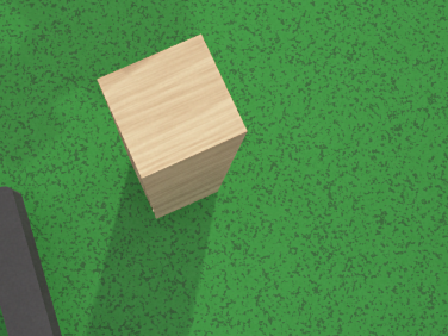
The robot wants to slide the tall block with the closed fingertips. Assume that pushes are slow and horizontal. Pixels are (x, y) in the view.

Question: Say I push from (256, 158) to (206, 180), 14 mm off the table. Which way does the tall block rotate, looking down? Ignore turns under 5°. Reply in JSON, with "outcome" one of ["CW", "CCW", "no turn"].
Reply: {"outcome": "CW"}
